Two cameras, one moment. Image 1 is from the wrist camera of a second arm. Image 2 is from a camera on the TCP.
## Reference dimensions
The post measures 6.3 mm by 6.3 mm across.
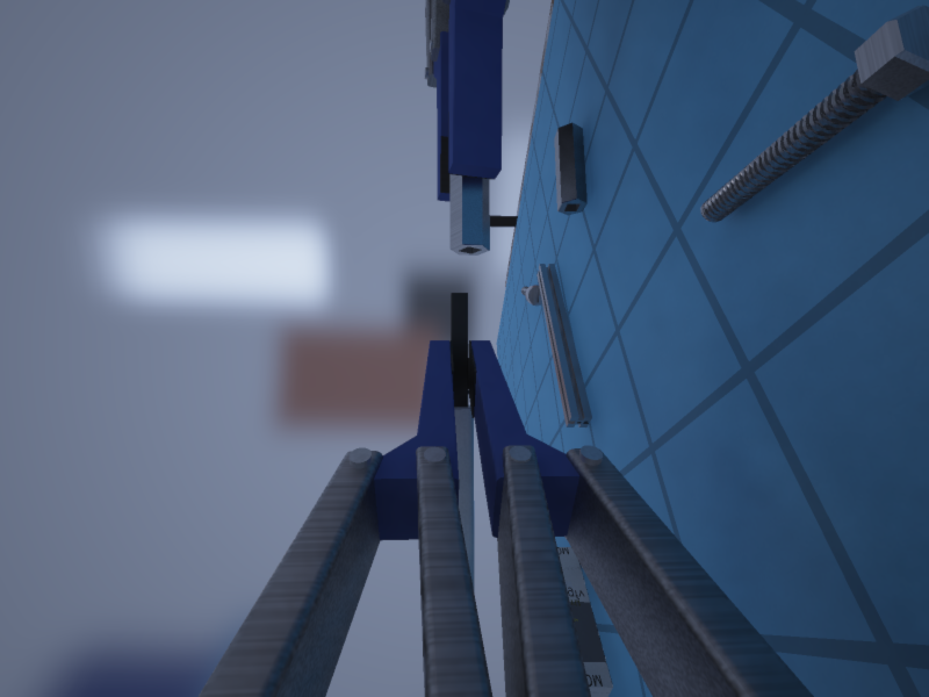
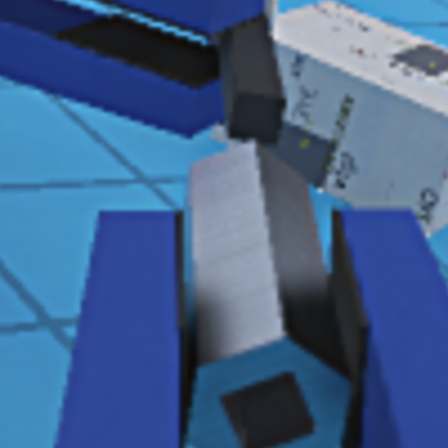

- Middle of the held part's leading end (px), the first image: [470, 250]
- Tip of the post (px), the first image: [459, 294]
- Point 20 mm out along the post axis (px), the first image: [459, 242]
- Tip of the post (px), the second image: [256, 118]
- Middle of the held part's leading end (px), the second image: [243, 201]
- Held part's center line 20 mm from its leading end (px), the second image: [252, 281]
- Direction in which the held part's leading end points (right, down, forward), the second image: [-0.07, -0.44, 0.90]
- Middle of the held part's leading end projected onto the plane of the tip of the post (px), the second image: [236, 147]
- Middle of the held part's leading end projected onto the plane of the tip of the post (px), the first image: [470, 293]

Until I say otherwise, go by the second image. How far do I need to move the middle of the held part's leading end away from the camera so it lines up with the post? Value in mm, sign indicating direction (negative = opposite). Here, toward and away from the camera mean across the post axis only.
-3.3

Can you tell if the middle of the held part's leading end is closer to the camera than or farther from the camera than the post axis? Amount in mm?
3.3 mm farther

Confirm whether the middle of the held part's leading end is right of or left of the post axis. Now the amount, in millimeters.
3.0 mm left

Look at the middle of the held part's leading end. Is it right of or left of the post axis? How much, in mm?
3.0 mm left

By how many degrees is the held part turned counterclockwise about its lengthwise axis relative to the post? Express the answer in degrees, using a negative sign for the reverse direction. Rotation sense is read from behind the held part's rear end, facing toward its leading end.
32

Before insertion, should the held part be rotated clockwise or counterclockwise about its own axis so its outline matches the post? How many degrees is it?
32° clockwise
